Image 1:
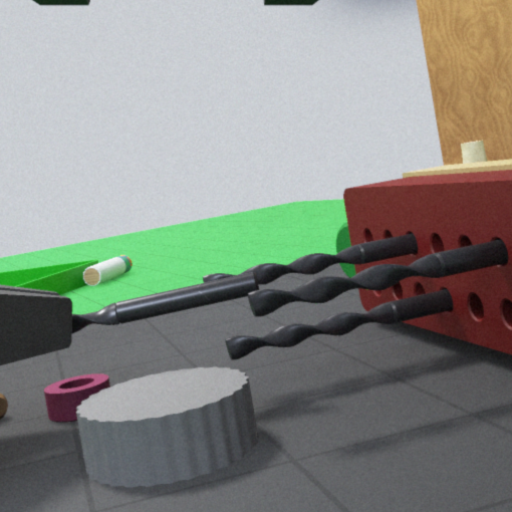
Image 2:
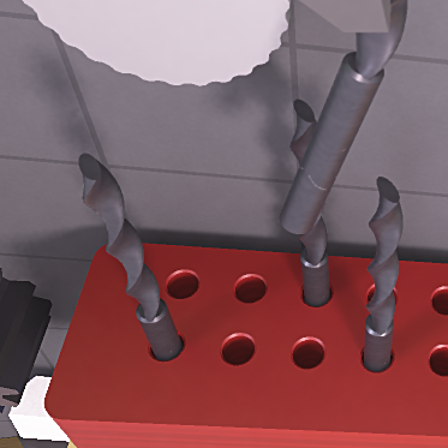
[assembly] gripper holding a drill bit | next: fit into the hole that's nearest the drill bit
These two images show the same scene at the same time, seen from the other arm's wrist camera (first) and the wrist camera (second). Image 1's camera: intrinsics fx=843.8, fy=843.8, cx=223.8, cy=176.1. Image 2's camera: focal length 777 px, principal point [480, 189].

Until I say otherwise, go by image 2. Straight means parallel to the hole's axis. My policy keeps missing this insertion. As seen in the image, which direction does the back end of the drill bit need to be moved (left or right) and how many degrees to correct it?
Left, 16.9 degrees
